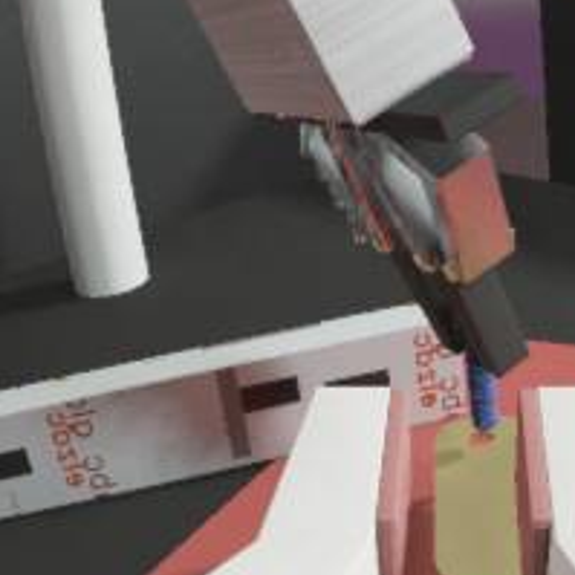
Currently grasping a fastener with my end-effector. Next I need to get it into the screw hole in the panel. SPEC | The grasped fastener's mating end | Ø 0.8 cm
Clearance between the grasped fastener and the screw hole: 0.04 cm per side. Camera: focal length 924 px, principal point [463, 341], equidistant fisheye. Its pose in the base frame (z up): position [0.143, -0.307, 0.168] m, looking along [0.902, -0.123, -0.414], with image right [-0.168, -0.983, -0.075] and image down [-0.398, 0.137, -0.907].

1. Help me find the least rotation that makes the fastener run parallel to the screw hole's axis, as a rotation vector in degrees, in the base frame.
[2, 9, 0]

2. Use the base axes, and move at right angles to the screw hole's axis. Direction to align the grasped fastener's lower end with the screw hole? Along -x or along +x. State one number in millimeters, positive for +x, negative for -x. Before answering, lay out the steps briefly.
Move right ≈ -2.0 mm, along [-0.15, -0.99, 0.00]
Move farther from the camera ≈ 4.5 mm, along [0.99, -0.15, 0.00]
x: -2.0 × -0.15 + 4.5 × 0.99 = 4.8 mm
Answer: 4.8

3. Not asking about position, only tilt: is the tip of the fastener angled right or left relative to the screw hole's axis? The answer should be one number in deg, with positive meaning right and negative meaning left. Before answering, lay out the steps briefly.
Tip at [485, 423]
10 mm back along its center line: [483, 396]
If it were straight, that would be at [483, 393]
The difference has a component of 0.4 px left
At about 3.46 px/mm, that's 0.4 / 3.46 = 0.1 mm
Its rear end leans asin(0.1 / 10) = 1° that way, so its tip points right
Answer: 1

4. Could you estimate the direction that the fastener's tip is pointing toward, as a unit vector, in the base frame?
[0.15, -0.04, -0.99]

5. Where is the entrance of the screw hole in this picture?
[479, 438]

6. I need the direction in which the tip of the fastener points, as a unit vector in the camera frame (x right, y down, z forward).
[0.08, 0.83, 0.55]

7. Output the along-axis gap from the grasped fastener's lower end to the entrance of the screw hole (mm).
7.6

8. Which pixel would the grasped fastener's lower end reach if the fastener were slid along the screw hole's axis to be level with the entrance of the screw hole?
[487, 445]
